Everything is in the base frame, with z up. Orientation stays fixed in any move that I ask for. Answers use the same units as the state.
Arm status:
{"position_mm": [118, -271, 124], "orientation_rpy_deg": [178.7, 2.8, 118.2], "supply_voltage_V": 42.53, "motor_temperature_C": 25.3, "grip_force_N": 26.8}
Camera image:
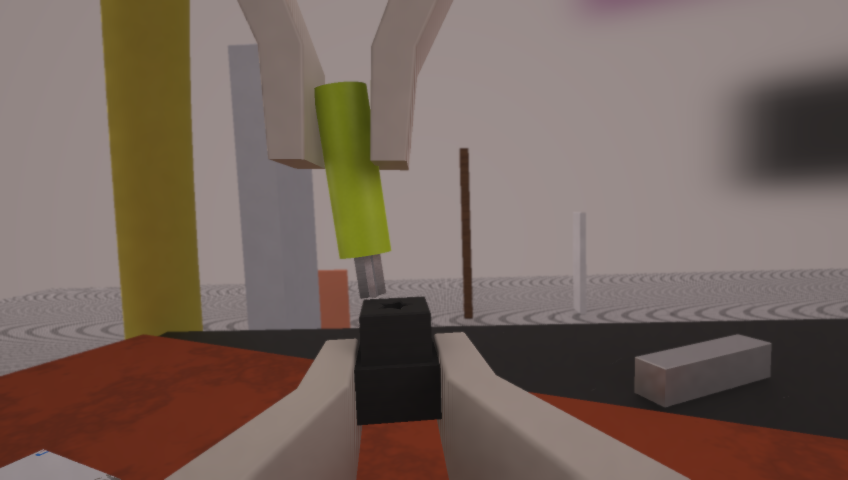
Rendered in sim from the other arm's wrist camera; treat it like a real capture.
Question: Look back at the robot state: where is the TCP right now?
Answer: [118, -271, 124]
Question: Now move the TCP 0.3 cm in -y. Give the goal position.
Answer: [118, -274, 124]
